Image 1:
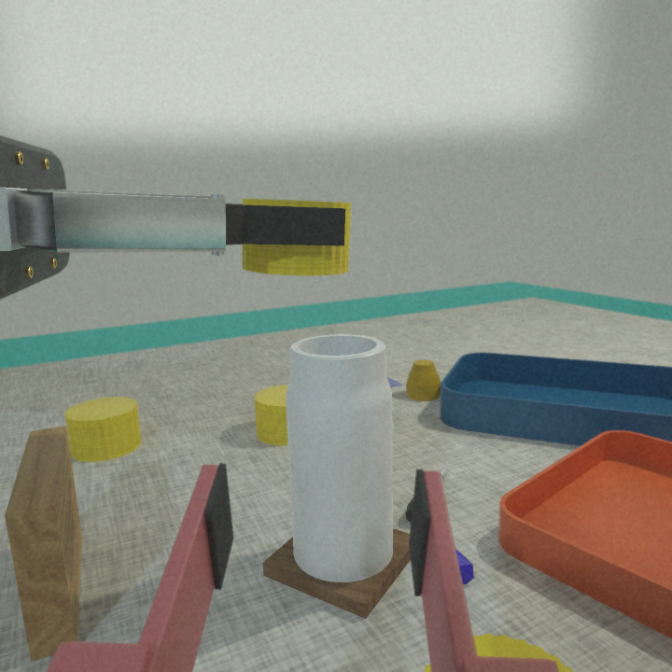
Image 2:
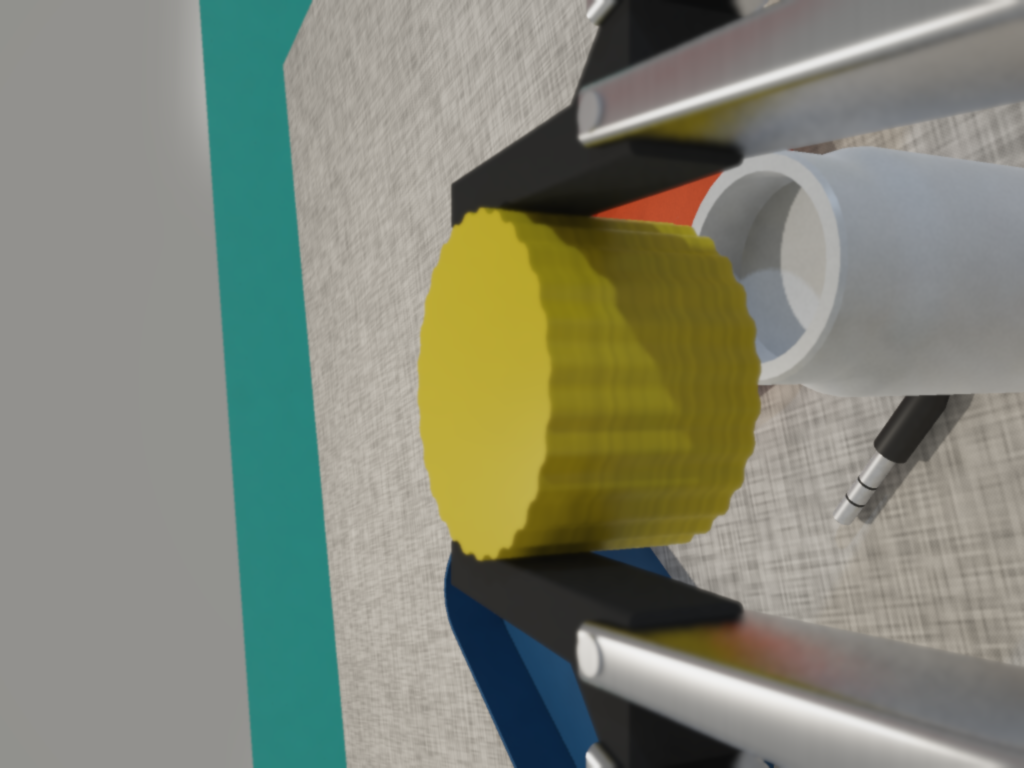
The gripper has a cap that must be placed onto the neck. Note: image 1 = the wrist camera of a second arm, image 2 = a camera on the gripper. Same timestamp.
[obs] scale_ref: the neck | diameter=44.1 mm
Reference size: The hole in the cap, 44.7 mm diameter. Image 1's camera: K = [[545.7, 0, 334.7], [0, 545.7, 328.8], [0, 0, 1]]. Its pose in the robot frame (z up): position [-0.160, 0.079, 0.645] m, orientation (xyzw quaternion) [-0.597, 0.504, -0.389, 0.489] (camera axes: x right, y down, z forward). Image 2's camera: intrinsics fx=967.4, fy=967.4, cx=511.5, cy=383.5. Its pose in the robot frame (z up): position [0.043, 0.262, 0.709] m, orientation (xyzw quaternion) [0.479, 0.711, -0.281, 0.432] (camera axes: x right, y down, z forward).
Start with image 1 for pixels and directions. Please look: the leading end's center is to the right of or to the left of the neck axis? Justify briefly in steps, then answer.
Leading end at (295, 269), neck at (337, 344)
Gap along the axis ≈ 33.4 mm
Pushed straight on, it lands at (298, 336)
Its miss has a component of 38.3 px left
Scale that way ≈ 2.11 px/mm
Offset = 38.3 / 2.11 = 18.2 mm
Answer: left

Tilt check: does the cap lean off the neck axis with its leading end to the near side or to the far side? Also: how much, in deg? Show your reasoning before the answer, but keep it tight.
If it were straight, the cap would be seen about 84° from end-on
It's seen about 83° from end-on
Its rear end leans 84 - 83 = 1° to the near side, so its leading end points to the far side
Answer: 1° to the far side

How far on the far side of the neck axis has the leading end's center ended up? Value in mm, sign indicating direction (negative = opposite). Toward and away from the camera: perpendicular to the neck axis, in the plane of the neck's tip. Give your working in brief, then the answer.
Image 1: leading end at (295, 269), neck at (337, 344)
Image 2: leading end at (658, 384), neck at (753, 268)
Let g be the gap along the axis, d the offset away from image 1's camera, and s the offset to the right in image 1
s ≈ -18.1 mm
In image 1 it looks 36.8 mm out along the axis: 0.97 g + 0.25 d + 0.01 s = 36.8
In image 2 it looks 19.0 mm across the axis (down is positive): 1.0 d - 0.02 s = 19.0
Solving: g = 33.3 mm, d = 18.6 mm
Answer: 18.6
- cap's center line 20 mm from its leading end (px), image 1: (296, 226)
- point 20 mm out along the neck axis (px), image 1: (336, 301)
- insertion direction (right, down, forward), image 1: [0.03, 0.98, 0.22]
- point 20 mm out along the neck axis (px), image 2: (668, 263)
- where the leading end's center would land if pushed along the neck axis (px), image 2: (814, 381)
